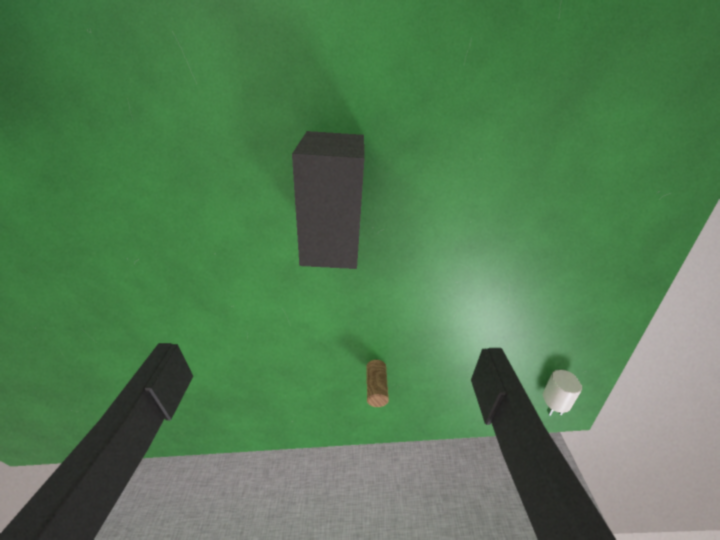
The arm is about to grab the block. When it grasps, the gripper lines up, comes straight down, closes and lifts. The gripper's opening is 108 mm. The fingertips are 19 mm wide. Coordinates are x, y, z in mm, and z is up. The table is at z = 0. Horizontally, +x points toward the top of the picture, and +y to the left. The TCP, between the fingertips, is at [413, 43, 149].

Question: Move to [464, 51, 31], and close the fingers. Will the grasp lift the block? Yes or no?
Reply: Yes
